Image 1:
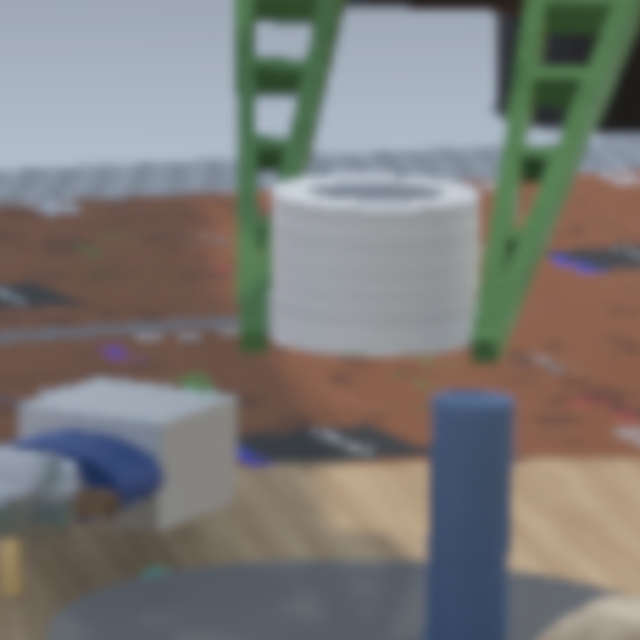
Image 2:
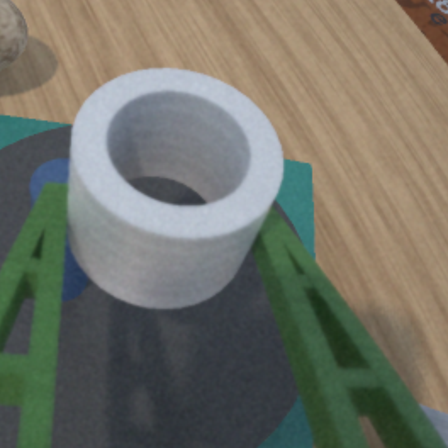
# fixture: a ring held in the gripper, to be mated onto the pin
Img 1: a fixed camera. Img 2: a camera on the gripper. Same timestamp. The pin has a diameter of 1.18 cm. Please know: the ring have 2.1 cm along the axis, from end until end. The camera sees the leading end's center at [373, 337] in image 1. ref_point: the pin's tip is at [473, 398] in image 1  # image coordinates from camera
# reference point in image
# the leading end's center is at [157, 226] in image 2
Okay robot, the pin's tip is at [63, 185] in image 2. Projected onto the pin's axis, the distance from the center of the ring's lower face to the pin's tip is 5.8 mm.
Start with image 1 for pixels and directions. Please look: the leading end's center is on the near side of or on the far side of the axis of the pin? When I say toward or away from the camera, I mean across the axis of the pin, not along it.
far side

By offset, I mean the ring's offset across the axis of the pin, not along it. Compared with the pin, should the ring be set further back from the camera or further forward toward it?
Further forward

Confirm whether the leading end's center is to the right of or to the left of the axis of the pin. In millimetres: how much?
left, 14.3 mm

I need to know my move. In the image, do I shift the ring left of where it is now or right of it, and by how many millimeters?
Right of it, 14.3 mm

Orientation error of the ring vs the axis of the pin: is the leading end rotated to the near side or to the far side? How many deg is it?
0°
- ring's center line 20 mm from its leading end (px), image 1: [375, 197]
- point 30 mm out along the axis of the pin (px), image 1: [480, 184]
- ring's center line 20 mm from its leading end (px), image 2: [178, 148]
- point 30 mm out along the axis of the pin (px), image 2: [66, 61]
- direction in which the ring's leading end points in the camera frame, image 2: [-0.02, 0.52, 0.86]
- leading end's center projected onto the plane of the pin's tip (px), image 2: [153, 244]
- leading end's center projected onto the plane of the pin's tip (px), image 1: [372, 377]
